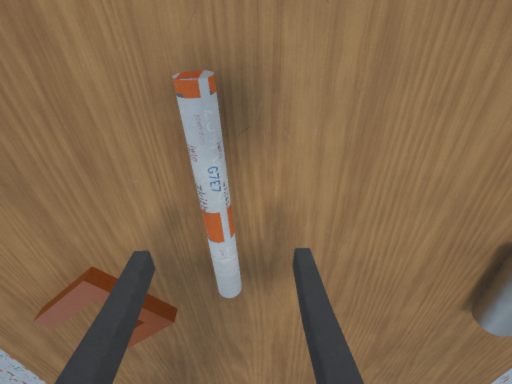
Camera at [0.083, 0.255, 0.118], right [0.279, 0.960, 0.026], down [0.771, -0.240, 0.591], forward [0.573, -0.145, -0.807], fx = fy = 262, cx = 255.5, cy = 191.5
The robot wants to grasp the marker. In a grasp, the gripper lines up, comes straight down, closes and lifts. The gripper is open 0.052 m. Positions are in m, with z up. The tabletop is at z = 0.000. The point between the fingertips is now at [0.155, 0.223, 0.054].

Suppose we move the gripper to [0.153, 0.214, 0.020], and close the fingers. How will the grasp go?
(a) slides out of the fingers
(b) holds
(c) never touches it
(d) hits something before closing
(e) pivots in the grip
c

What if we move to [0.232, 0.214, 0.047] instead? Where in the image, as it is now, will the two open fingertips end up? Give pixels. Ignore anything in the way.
[210, 339] and [302, 336]

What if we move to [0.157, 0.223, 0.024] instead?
[174, 212] and [285, 210]

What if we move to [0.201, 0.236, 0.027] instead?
[231, 269] and [325, 267]
